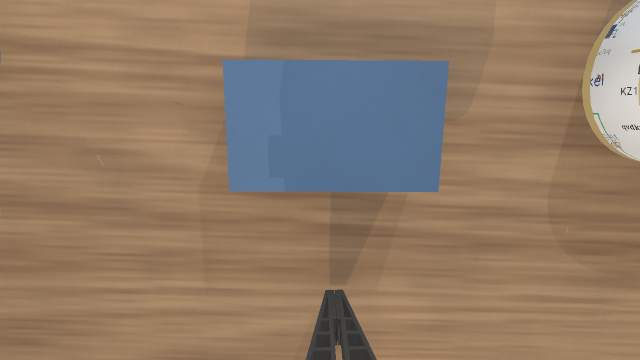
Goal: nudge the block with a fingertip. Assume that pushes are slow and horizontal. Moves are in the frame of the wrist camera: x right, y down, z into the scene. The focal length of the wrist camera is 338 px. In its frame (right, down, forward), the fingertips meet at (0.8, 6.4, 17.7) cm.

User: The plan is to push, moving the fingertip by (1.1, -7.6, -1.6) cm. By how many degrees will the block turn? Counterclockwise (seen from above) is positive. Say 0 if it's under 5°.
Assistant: 10
